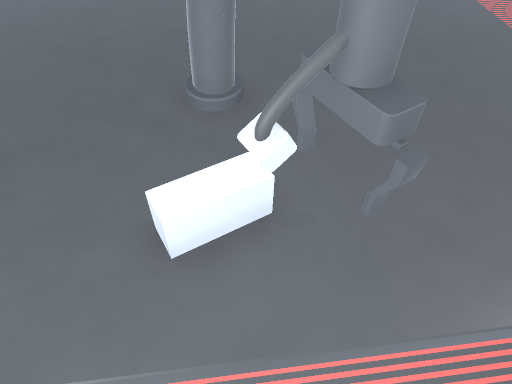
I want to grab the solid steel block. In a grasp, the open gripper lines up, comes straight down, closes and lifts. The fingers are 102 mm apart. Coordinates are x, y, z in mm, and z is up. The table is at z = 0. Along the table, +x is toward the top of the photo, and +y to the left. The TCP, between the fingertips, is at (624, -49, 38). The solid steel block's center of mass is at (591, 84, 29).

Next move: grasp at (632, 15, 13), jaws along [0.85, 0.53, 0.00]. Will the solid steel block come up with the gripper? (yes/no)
no
